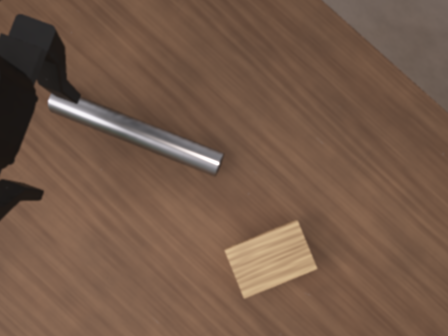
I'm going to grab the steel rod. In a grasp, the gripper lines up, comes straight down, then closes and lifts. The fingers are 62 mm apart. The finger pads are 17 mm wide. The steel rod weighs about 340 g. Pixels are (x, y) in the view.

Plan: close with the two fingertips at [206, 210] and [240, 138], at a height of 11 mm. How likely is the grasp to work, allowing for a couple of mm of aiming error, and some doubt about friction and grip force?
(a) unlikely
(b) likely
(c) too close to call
c
